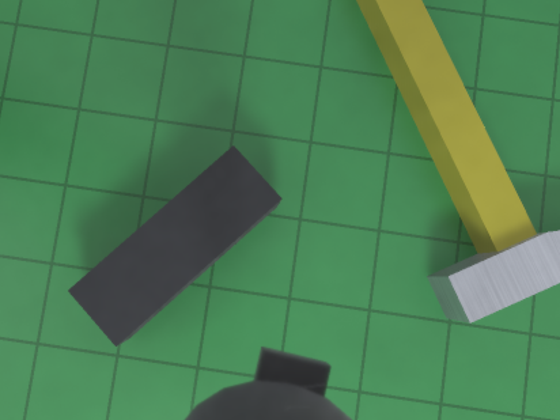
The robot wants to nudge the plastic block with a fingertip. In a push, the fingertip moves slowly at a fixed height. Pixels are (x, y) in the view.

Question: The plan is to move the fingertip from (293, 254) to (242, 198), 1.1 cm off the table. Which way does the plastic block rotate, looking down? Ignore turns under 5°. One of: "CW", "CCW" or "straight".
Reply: CCW
